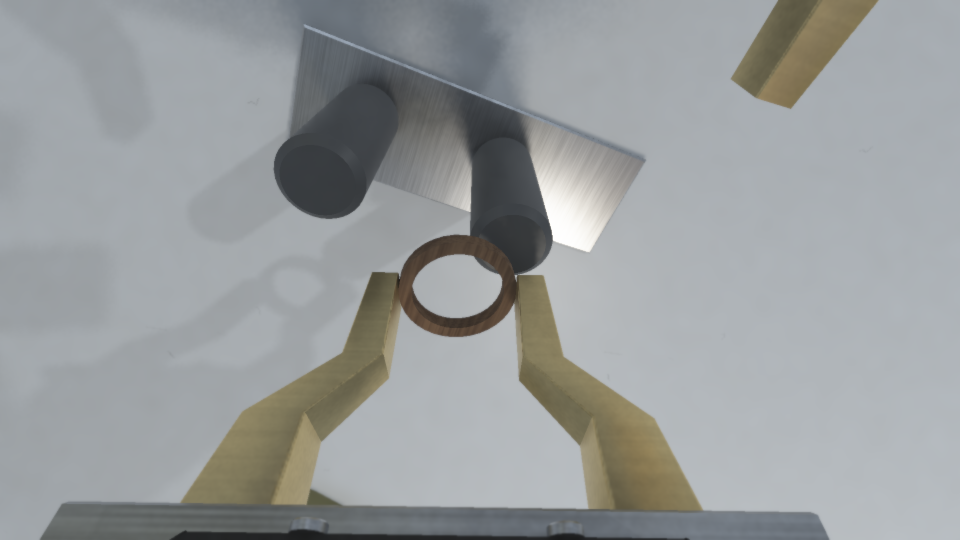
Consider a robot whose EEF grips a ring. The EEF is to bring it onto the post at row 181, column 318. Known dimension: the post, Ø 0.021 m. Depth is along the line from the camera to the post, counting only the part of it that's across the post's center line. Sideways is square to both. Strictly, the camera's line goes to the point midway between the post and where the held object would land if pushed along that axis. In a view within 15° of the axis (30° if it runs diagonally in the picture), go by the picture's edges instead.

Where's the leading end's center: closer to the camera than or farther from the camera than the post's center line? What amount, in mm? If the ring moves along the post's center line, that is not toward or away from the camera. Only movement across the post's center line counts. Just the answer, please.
Farther, 13 mm
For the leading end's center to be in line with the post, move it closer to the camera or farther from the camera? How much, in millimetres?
Closer, 13 mm
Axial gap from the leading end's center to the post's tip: 4 mm
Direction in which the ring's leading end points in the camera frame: [-0.08, -0.56, 0.82]
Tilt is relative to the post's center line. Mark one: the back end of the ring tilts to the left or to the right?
right
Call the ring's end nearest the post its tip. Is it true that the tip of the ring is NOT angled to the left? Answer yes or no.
no
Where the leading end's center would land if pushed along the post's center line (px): (458, 275)
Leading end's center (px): (457, 283)
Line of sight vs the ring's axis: 36°
